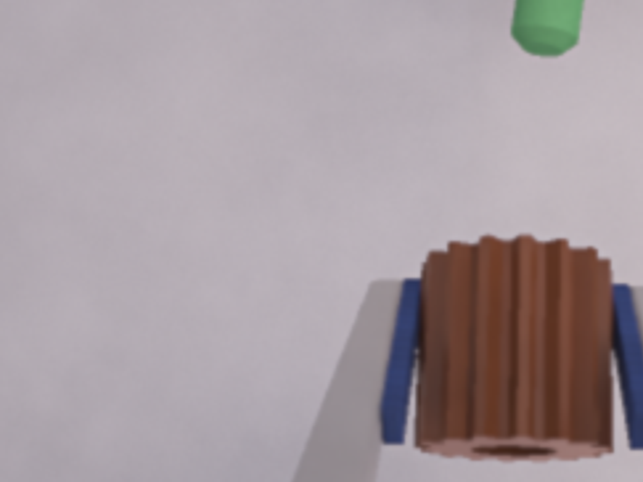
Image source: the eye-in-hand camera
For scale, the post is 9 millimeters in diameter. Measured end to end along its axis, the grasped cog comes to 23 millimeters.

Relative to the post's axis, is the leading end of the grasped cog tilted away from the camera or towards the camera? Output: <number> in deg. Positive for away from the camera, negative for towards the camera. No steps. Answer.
14
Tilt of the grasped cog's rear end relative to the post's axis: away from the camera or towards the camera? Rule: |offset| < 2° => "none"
Towards
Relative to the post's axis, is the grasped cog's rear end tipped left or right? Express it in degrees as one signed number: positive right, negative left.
7
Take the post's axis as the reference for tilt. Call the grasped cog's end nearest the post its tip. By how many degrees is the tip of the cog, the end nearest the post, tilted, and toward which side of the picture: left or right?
7° to the left
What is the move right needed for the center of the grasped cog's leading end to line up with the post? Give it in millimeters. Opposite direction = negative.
-0.8
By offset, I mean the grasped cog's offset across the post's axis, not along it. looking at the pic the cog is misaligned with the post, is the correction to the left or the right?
to the left
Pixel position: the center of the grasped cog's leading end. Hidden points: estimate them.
(517,267)
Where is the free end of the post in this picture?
(542,50)
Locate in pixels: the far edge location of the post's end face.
(541,56)
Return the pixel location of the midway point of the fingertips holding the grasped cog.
(516,296)
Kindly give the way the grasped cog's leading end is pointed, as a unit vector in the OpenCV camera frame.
[0.02, -0.97, 0.25]
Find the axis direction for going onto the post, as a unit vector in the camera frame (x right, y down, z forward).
[0.14, -0.99, 0.02]
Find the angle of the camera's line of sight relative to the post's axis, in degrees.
71°
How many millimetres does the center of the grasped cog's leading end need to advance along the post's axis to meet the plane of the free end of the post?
28.8 mm
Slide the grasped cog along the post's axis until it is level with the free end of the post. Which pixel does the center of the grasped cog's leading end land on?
(549,47)
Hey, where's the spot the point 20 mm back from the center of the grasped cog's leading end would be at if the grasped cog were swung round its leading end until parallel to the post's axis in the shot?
(494,428)
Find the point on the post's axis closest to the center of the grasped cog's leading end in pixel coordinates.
(510,267)
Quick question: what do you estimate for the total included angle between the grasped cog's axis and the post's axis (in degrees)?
15°
